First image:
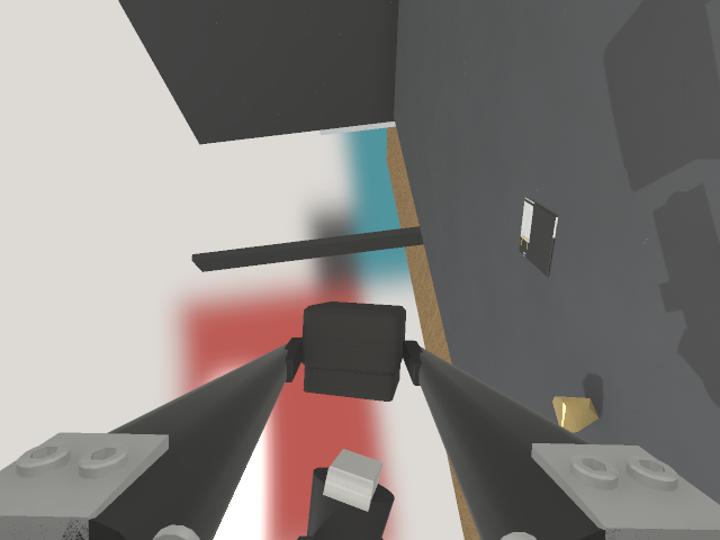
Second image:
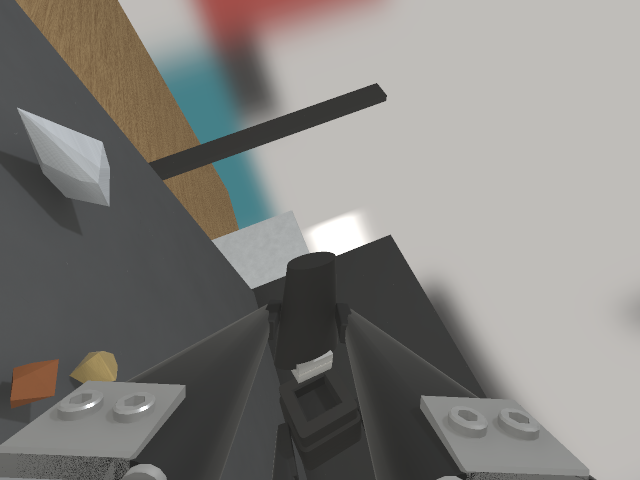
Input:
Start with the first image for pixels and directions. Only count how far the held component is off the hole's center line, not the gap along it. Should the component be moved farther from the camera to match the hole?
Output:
Yes
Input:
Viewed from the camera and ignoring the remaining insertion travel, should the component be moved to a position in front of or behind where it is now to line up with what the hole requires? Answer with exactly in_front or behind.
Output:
behind
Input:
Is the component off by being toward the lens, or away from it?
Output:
Toward the lens, 1.6 mm.
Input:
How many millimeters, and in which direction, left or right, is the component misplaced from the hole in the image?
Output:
2.4 mm, right
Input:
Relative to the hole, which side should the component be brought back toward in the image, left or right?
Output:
Left
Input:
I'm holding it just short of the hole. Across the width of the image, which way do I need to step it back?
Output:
To the left.
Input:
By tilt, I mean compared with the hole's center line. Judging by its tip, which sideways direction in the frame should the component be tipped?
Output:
Left
